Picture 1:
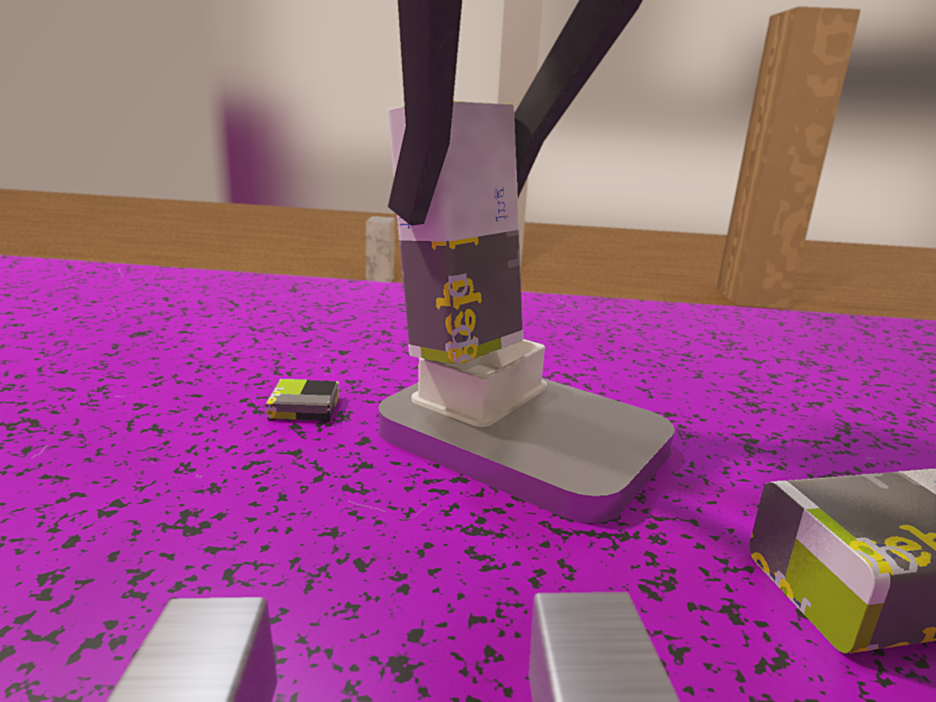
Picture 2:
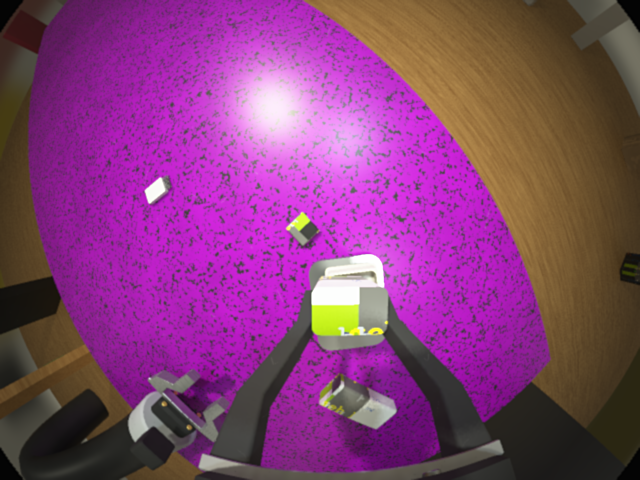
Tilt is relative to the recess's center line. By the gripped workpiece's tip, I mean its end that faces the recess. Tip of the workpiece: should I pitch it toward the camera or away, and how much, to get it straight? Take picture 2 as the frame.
Toward, 9°

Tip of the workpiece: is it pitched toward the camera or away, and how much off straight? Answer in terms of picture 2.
Away, 9°

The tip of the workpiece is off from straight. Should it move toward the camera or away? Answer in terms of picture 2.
toward

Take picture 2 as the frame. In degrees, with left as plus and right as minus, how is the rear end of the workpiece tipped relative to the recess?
-3°

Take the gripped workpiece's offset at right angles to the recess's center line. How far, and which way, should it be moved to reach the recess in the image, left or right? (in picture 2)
10 mm right

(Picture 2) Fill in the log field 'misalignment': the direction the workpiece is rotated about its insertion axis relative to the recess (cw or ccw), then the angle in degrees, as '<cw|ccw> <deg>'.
cw 7
